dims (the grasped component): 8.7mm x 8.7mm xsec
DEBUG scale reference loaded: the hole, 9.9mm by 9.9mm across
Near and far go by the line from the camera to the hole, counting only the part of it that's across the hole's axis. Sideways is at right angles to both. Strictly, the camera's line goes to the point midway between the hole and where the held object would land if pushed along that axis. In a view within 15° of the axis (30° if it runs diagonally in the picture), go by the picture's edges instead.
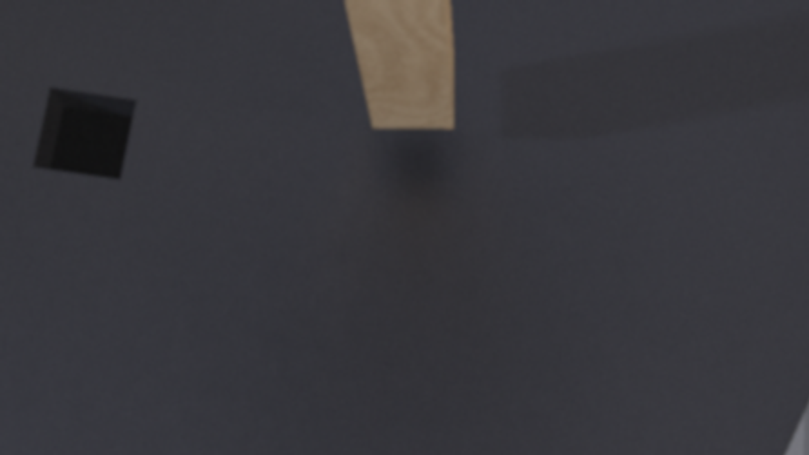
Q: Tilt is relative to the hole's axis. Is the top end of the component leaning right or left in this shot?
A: Left.
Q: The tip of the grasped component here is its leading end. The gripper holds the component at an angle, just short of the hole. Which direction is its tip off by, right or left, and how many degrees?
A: Right, 1.8 degrees
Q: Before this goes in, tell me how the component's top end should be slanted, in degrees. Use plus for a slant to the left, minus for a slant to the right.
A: -1.8°
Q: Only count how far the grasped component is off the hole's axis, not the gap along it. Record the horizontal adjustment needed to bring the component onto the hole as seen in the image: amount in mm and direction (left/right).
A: 36 mm left
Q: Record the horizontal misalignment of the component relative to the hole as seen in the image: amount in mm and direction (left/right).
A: 36 mm right
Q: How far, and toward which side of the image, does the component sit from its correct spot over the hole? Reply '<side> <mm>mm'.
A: right 36mm
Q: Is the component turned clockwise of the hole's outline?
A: No.
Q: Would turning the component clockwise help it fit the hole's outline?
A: Yes.
